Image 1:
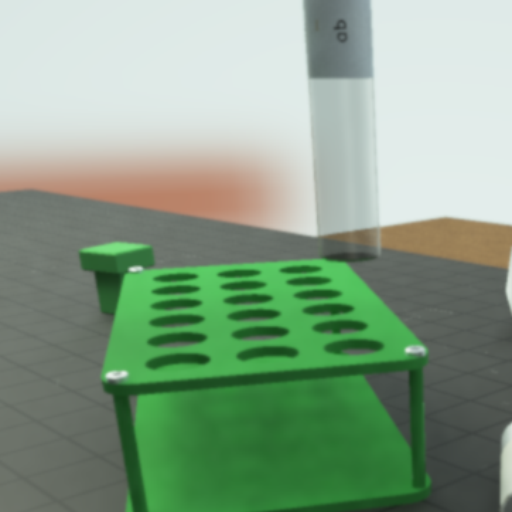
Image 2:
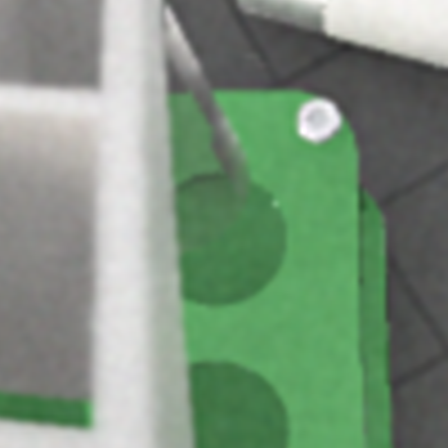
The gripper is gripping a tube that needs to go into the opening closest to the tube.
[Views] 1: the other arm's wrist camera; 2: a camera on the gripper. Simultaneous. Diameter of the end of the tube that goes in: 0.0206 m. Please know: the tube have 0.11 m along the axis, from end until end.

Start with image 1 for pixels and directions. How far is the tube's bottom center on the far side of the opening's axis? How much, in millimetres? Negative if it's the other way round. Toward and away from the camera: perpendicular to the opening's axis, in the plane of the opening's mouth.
0
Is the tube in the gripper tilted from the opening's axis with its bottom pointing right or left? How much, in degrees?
0 degrees
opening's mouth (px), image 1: [353, 346]
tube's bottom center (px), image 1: [350, 257]
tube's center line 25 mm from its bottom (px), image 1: [346, 178]
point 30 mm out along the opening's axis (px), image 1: [349, 259]
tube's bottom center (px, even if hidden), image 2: [175, 181]
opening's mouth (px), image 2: [216, 238]
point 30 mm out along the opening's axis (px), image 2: [175, 185]
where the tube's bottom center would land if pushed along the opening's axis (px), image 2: [216, 235]
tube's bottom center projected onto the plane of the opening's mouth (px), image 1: [355, 346]
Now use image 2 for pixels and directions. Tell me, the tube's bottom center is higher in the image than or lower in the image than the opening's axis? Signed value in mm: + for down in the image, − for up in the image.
0
